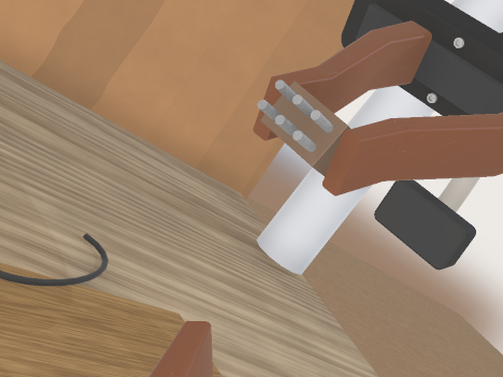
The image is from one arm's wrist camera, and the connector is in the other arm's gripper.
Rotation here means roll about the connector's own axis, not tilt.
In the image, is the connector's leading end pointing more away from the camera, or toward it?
Toward
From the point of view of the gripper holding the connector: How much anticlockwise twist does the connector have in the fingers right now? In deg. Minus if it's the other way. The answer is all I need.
3
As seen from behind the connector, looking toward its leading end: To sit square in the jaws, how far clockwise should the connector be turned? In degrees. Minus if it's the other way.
3
